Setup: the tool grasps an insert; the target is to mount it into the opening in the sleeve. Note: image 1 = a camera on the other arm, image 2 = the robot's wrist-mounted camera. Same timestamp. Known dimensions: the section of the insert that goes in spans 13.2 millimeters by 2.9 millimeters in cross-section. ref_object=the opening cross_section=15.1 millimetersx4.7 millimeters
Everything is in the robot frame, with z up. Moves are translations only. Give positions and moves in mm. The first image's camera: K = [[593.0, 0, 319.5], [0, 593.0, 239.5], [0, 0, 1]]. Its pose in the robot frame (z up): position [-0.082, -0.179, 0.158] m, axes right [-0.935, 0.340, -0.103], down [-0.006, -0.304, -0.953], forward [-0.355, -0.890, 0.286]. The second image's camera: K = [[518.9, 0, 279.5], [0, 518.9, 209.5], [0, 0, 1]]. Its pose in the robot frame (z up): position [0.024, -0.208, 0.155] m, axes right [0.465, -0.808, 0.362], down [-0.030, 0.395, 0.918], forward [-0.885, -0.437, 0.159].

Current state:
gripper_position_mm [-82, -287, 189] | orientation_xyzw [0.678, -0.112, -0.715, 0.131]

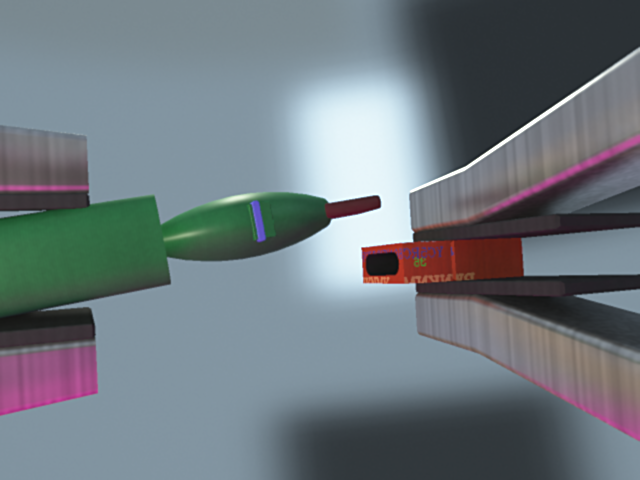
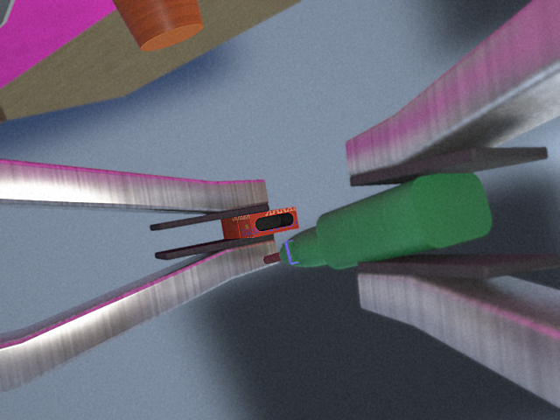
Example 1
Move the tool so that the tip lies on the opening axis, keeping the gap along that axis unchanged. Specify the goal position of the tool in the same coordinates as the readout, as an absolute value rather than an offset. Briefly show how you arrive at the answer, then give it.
Now at [-82, -287, 189]
Move by [0, -5, -11]
x: -82 + 0 = -82
y: -287 - 5 = -292
z: 189 - 11 = 178
=> [-82, -292, 178]
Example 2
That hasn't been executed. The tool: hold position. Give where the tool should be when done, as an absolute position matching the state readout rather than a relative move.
[-82, -287, 189]
